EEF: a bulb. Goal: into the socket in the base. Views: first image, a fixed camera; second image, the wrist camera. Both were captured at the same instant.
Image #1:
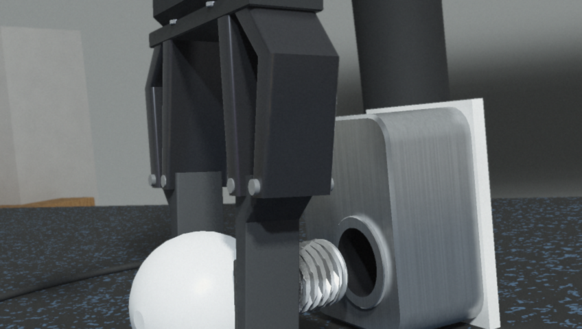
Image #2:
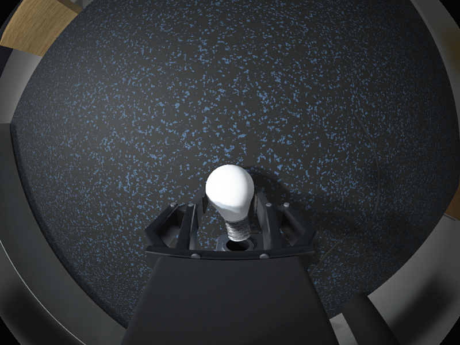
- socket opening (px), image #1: (356, 262)
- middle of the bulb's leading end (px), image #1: (325, 271)
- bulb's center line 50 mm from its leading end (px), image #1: (217, 300)
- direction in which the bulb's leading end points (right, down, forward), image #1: [0.76, -0.11, 0.64]
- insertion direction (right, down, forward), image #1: [0.88, -0.11, 0.47]
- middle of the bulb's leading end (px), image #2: (240, 235)
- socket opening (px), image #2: (237, 244)
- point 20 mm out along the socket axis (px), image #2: (238, 230)
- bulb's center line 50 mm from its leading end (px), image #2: (231, 194)
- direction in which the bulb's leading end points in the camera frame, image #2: [0.20, 0.96, 0.19]
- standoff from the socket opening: 12.6 mm
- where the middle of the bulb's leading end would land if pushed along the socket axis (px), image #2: (239, 244)
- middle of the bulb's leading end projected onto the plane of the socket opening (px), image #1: (353, 265)
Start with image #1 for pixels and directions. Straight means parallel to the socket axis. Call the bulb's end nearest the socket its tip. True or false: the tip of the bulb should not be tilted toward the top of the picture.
True
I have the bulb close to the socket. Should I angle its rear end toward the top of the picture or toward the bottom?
Top
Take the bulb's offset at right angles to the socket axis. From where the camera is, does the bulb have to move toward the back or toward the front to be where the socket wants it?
front
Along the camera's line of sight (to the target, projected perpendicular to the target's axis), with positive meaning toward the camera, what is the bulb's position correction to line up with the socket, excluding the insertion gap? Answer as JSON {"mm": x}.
{"mm": 2.6}
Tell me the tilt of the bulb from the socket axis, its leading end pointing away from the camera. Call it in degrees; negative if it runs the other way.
11
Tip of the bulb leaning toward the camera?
No
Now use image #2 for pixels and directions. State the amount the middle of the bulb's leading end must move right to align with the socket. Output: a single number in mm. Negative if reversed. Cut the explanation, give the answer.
-2.2
